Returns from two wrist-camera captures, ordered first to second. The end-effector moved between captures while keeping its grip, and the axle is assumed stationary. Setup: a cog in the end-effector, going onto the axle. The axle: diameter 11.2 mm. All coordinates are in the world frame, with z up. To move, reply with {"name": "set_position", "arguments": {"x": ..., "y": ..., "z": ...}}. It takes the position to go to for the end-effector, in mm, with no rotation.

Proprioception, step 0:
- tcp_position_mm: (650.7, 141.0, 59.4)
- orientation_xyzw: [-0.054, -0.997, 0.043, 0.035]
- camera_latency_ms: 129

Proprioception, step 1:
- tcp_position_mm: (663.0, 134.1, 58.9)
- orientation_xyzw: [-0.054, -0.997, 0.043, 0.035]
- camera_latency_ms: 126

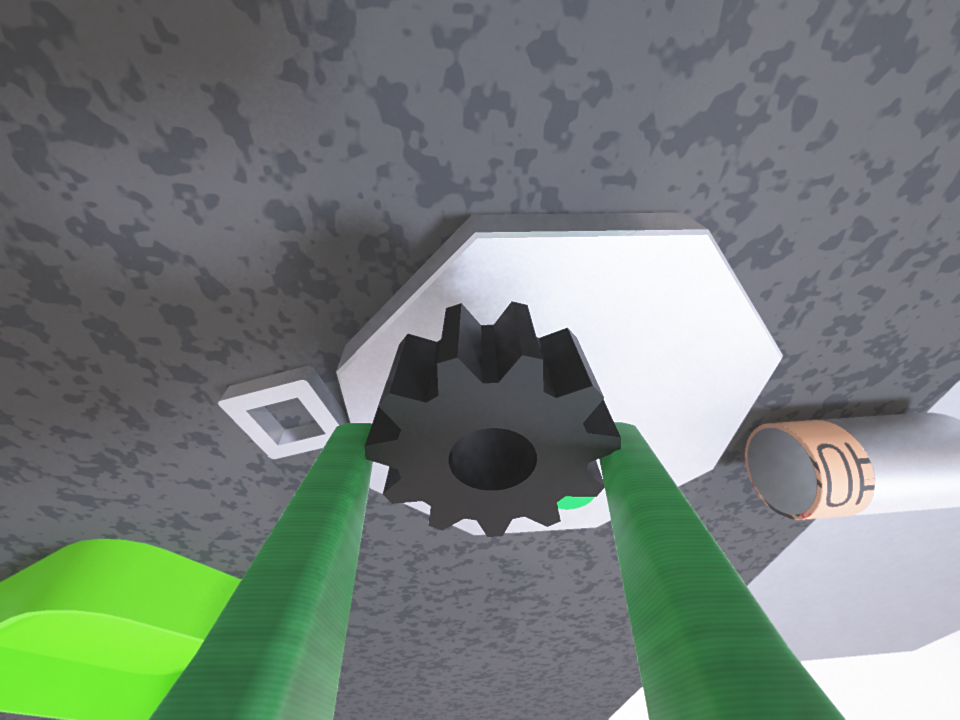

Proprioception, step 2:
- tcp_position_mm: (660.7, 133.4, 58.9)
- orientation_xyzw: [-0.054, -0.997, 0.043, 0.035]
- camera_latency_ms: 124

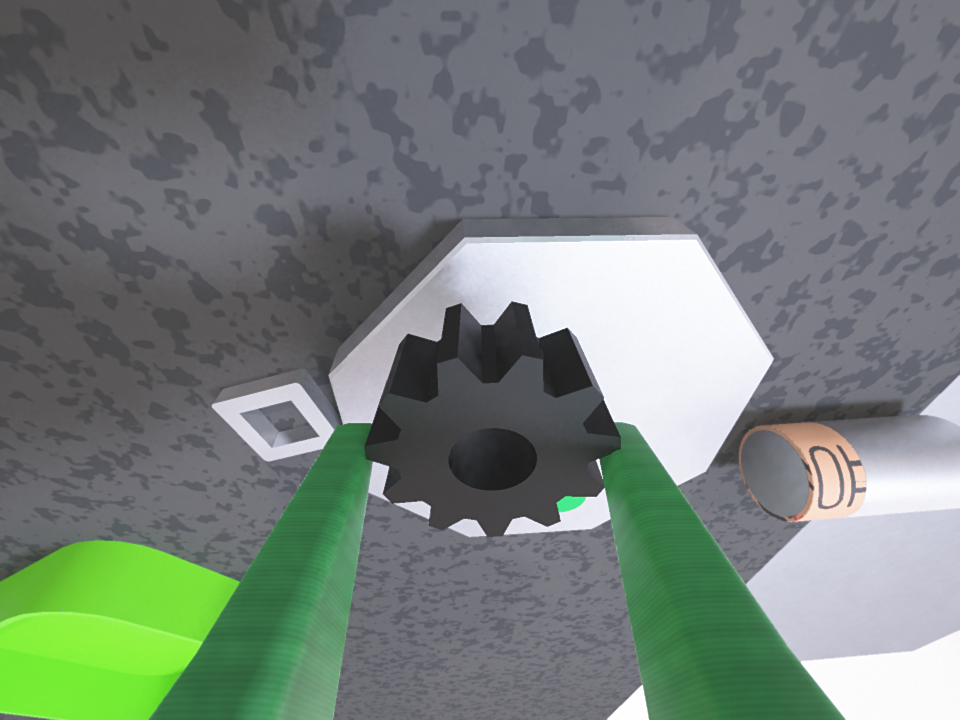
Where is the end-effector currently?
(660.7, 133.4, 58.9)
